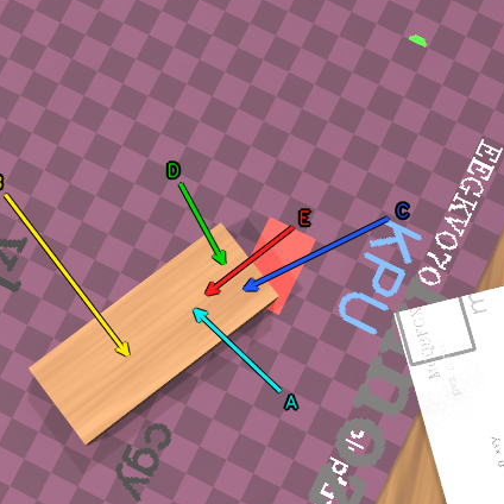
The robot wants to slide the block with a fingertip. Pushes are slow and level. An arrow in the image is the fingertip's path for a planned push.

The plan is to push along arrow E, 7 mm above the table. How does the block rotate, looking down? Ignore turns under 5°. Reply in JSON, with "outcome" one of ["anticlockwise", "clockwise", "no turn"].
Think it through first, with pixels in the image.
The push goes from [292, 227] to [207, 293].
In the image, it goes mostly left.
The center of mass is at [154, 334].
The push's line passes through the center of mass.
Pushing left, through the center of mass, slides it with almost no turn.
Answer: {"outcome": "no turn"}
